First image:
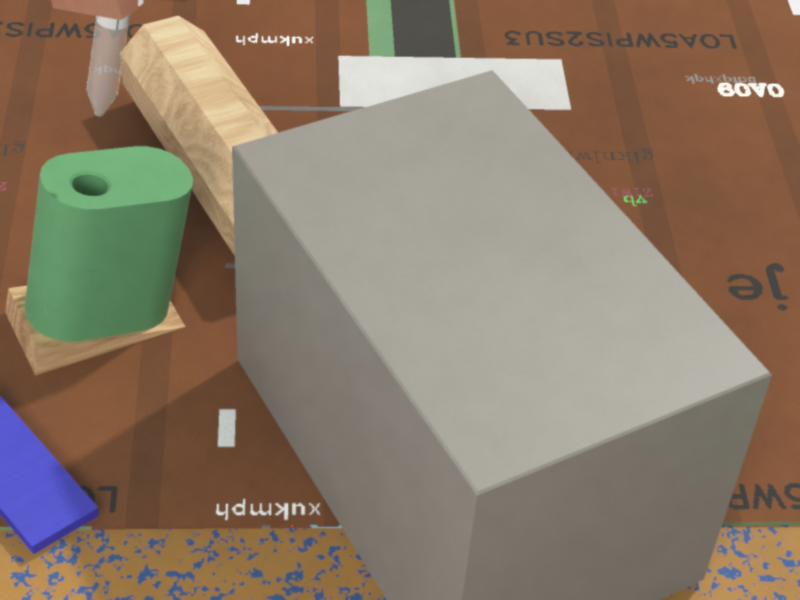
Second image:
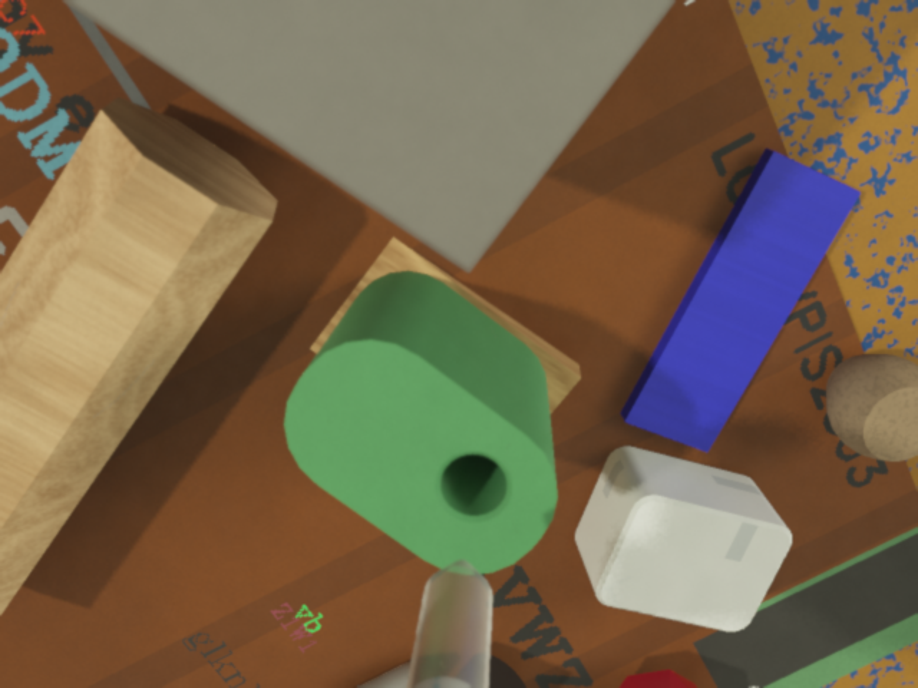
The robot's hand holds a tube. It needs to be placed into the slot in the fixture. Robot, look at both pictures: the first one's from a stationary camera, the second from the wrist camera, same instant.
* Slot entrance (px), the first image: (90, 183)
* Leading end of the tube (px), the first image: (99, 114)
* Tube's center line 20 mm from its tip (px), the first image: (107, 54)
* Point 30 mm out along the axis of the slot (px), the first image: (102, 98)
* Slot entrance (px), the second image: (473, 487)
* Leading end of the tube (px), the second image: (461, 566)
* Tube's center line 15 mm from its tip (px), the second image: (454, 629)
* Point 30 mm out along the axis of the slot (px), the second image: (463, 585)
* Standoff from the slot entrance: 24.0 mm
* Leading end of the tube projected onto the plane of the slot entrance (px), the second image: (470, 491)
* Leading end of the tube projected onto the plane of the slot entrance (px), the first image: (89, 181)
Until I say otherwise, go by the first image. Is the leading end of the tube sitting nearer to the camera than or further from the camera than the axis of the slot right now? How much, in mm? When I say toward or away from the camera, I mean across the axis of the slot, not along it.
0.8 mm further
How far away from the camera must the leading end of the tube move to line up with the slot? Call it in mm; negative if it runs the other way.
-0.8
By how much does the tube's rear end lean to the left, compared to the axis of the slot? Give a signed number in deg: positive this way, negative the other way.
0
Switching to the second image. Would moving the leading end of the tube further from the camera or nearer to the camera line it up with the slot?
Nearer
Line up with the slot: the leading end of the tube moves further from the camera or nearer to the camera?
Nearer
